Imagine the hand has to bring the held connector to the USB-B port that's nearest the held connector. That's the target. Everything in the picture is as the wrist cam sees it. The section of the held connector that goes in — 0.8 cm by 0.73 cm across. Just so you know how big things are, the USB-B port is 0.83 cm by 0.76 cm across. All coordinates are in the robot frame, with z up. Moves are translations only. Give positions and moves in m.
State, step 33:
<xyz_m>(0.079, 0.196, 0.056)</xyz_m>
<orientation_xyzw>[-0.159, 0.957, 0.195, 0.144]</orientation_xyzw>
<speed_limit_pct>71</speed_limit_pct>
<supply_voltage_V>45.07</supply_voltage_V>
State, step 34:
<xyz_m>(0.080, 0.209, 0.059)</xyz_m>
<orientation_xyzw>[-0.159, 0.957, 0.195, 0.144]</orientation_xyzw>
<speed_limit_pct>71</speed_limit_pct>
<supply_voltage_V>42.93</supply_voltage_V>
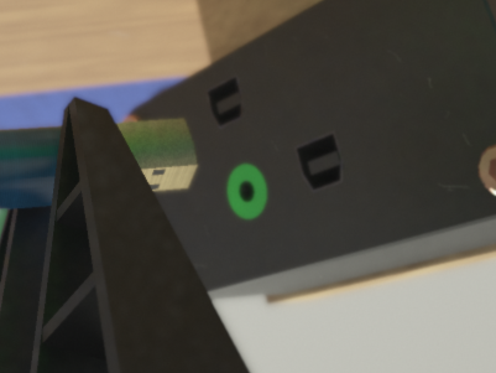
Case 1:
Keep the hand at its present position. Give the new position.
(0.080, 0.209, 0.059)
